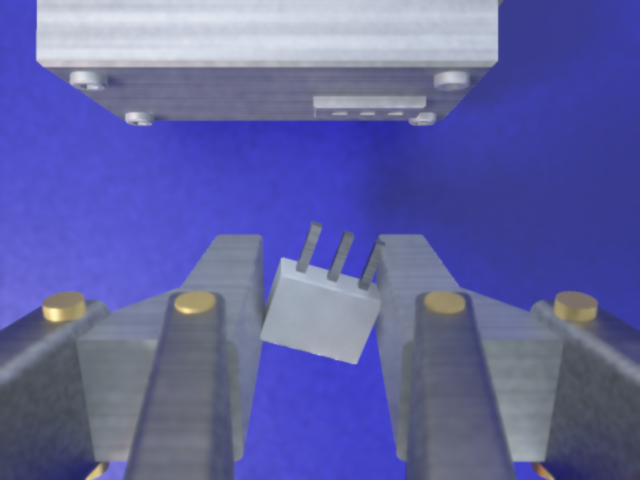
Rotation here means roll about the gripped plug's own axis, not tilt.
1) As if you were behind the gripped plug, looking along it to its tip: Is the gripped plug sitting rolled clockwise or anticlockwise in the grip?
Clockwise
